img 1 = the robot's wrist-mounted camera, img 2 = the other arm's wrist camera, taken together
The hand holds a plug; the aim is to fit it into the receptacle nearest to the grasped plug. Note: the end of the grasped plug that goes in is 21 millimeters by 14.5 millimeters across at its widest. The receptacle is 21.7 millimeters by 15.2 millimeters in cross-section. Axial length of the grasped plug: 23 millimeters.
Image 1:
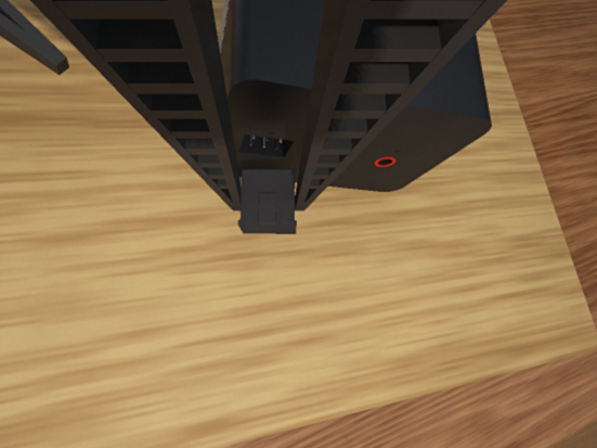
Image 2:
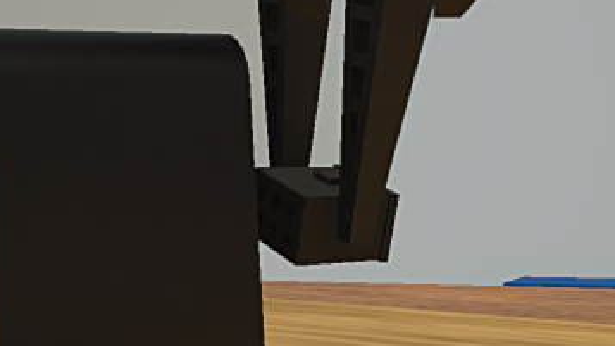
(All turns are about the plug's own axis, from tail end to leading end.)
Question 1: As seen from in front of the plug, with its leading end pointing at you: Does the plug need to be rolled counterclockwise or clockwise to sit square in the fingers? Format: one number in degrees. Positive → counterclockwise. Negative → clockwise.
4
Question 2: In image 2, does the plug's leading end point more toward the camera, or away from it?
toward
